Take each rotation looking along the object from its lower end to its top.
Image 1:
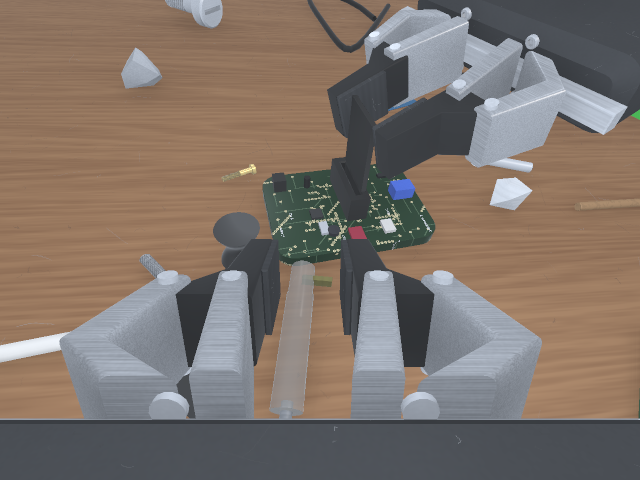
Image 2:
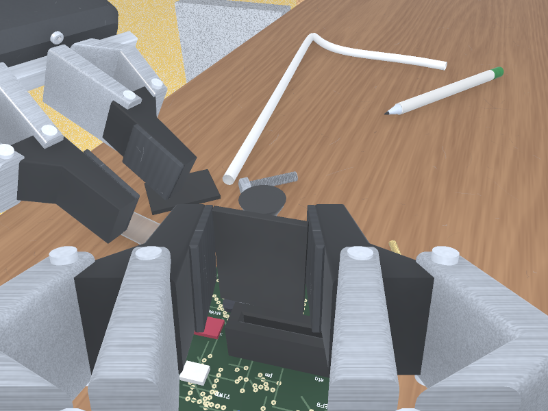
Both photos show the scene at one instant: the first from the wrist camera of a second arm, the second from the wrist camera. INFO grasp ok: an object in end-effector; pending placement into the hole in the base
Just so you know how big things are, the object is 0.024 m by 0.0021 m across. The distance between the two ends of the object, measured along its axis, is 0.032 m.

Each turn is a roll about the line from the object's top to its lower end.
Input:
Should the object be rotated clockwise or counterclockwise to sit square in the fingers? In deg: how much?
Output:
clockwise, 15°
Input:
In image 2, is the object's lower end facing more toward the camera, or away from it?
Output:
away
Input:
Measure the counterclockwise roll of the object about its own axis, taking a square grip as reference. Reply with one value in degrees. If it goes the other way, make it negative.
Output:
15
